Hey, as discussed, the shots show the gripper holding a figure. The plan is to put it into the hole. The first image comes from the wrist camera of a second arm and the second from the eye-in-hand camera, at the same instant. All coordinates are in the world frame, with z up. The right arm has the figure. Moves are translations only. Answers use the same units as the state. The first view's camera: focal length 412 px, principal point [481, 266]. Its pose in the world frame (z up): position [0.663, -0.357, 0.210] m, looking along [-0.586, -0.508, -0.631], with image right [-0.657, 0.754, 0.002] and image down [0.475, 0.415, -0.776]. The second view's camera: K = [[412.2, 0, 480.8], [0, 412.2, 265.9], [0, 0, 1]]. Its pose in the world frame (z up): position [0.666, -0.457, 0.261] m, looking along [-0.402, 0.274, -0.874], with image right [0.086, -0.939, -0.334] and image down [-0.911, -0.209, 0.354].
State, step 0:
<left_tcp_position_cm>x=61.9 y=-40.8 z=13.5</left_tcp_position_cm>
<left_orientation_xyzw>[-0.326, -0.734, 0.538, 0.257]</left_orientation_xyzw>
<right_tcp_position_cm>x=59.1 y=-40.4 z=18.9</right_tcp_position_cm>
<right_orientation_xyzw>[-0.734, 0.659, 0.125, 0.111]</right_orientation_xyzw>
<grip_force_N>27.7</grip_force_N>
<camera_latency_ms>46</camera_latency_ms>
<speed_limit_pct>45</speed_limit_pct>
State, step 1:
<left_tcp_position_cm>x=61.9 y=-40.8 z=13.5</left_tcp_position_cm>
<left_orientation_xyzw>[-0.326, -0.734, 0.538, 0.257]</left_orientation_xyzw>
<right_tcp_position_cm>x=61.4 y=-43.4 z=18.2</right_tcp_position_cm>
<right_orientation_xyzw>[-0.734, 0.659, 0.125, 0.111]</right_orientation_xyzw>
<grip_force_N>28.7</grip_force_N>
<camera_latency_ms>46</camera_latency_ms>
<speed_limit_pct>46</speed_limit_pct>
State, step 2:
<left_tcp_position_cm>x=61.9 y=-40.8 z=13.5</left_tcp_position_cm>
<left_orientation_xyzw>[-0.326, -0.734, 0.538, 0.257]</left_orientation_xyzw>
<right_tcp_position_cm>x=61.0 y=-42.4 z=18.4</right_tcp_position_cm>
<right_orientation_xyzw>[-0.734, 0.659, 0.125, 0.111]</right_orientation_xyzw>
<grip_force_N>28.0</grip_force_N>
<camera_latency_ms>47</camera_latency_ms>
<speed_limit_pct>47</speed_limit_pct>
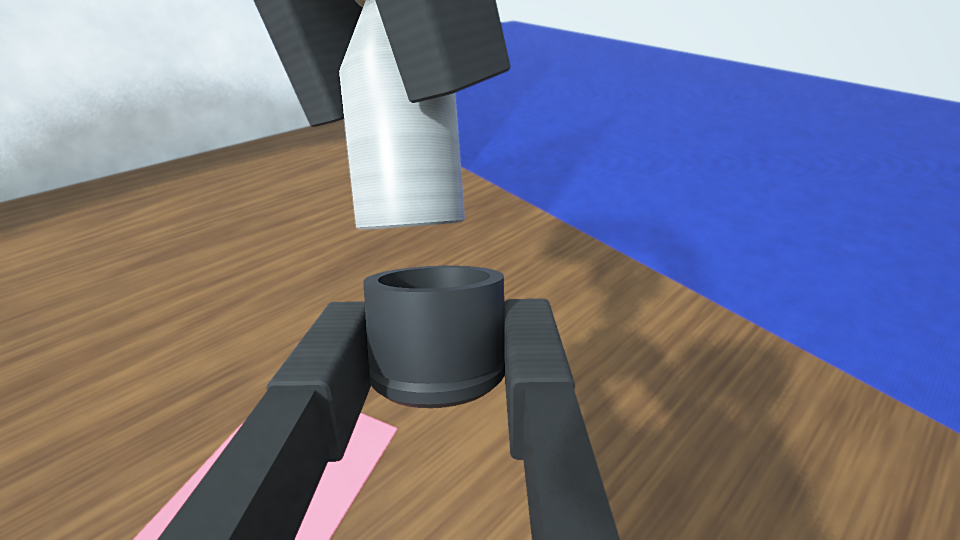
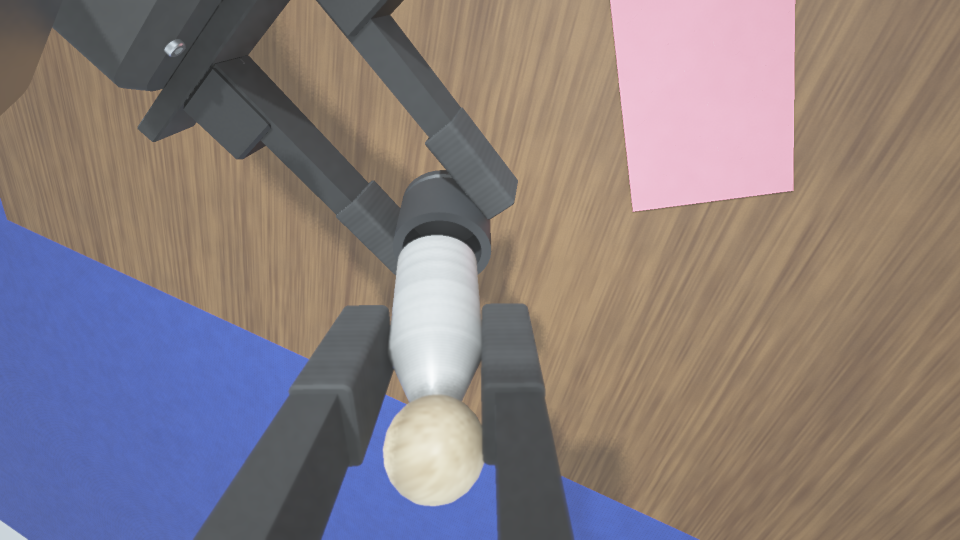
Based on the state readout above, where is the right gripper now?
x=61.0 y=-42.4 z=18.4
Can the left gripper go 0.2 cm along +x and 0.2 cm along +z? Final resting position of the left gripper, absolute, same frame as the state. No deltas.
x=62.1 y=-40.8 z=13.7
